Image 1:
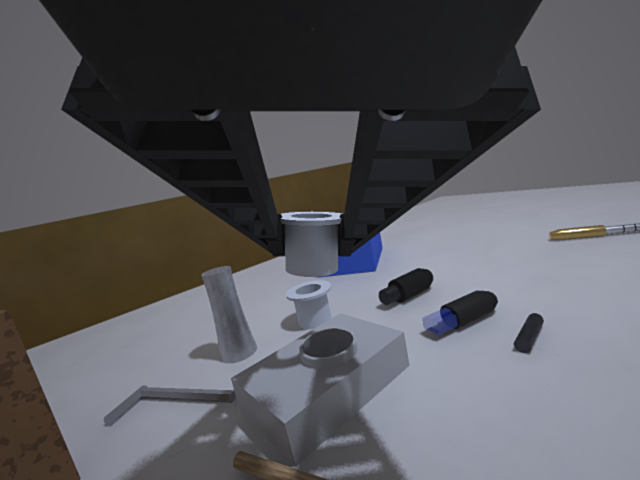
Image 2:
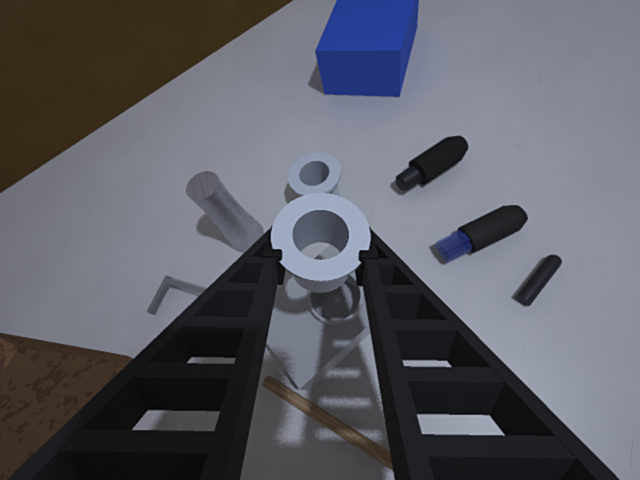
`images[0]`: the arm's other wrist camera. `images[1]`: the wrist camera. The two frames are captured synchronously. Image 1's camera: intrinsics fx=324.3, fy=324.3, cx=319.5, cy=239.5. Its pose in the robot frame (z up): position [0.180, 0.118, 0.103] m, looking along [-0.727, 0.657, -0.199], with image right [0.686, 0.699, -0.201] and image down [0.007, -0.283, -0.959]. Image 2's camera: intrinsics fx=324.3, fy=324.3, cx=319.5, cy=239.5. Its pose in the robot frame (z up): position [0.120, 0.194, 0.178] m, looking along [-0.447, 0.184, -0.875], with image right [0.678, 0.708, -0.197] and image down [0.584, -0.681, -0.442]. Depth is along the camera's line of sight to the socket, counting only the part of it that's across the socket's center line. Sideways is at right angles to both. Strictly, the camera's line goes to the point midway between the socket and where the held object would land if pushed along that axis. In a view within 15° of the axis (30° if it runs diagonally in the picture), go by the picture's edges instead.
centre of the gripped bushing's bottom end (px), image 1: (311, 269)
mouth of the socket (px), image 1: (327, 342)
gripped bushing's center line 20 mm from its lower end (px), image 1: (311, 226)
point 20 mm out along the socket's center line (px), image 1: (319, 304)
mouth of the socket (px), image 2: (334, 294)
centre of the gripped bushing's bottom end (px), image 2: (320, 263)
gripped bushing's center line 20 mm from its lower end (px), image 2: (320, 240)
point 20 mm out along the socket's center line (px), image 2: (327, 281)
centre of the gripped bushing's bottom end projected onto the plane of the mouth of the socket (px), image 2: (334, 291)
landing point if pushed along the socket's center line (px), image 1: (327, 340)
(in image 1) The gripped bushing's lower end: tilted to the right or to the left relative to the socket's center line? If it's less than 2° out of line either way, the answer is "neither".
left
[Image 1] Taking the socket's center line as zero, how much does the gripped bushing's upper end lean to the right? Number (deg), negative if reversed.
11.6
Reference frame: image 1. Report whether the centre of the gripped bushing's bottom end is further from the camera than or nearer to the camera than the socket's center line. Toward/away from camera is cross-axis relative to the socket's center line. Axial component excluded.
further
